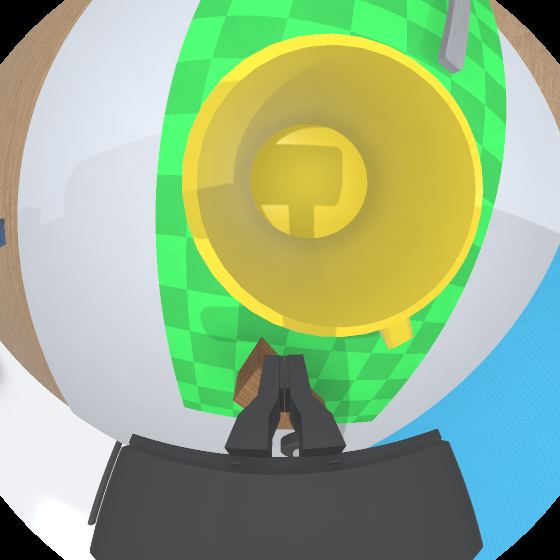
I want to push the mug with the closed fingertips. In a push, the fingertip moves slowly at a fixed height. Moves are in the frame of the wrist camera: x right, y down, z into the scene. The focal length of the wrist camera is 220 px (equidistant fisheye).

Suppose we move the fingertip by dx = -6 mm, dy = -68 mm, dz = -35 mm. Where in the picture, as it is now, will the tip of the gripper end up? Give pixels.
(268, 225)

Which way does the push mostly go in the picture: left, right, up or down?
up

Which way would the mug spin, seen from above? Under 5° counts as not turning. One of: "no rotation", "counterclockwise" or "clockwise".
clockwise
